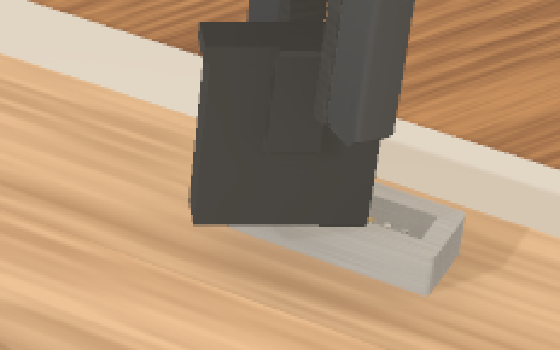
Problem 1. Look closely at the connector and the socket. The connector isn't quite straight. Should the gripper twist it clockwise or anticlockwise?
clockwise
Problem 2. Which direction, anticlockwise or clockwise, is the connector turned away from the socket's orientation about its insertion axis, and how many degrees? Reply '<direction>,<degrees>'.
anticlockwise,32
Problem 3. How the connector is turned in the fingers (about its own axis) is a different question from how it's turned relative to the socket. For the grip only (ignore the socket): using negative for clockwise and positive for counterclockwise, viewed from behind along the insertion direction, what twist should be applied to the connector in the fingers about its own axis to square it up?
21°
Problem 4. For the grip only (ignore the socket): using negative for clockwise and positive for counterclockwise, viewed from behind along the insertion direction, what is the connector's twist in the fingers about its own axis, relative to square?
-21°
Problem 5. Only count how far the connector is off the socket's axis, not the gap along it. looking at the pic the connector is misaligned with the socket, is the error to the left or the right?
to the left
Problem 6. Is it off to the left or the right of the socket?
left
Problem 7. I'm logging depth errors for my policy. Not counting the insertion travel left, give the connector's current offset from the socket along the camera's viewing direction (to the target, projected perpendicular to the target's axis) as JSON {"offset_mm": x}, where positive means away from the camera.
{"offset_mm": -8}
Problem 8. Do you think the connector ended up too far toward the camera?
Yes
